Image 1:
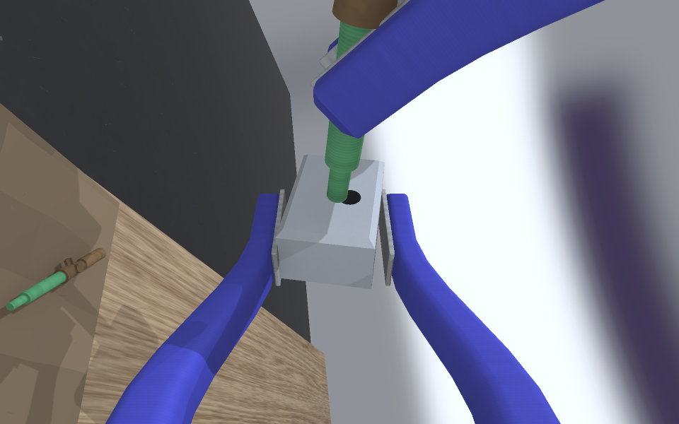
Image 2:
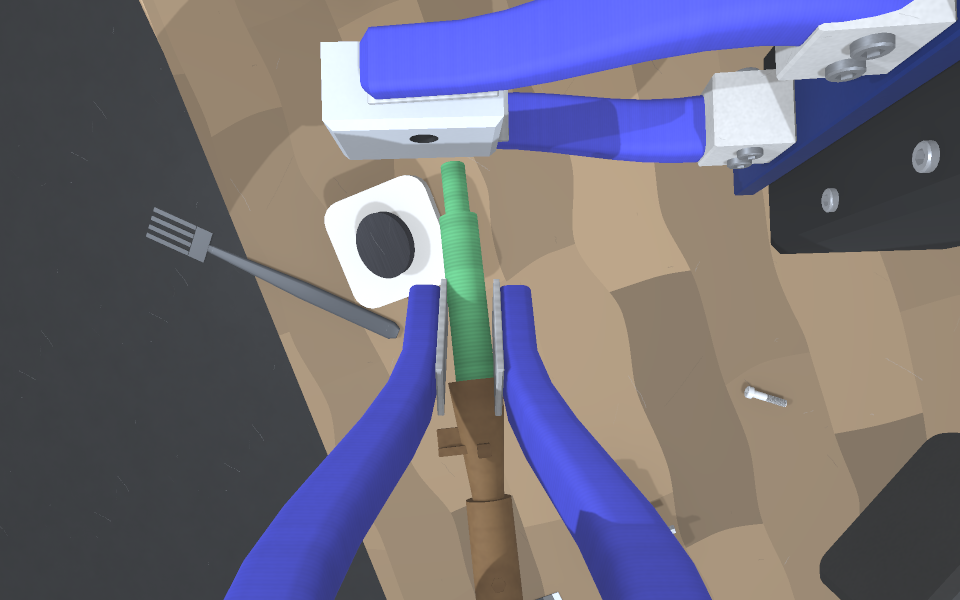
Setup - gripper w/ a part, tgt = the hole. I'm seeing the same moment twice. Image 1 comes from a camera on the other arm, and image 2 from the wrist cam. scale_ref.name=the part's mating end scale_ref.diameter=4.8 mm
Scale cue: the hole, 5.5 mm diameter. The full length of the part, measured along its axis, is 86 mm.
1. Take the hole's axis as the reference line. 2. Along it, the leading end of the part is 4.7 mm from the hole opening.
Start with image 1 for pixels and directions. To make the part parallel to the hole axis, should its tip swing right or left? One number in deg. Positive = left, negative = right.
-6.0
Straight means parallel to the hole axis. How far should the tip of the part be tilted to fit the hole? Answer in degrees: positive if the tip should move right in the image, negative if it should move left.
+6.0°
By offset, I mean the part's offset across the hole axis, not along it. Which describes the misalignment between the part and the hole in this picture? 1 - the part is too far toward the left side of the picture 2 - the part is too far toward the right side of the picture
1
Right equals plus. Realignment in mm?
3.1 mm
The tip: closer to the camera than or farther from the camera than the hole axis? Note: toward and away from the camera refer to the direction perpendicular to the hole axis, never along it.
Closer
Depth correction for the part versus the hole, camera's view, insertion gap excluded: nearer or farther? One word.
farther
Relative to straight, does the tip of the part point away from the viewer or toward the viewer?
away
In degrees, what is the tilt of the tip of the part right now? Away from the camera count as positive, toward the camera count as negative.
+4.8°
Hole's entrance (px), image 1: x=349, y=197
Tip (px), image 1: x=336, y=195
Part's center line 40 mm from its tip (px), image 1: x=362, y=28
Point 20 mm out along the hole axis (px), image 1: x=351, y=127
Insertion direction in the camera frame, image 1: [0.00, 0.74, 0.67]
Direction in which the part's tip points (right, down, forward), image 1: [-0.10, 0.67, 0.73]
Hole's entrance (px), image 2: x=423, y=138
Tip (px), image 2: x=452, y=165
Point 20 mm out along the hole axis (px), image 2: x=427, y=241
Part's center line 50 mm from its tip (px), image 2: x=480, y=421
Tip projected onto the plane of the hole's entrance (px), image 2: x=451, y=141
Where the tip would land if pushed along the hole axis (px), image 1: x=336, y=210
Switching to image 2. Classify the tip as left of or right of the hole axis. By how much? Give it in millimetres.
Right, 5.4 mm
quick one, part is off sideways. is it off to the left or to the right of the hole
to the right
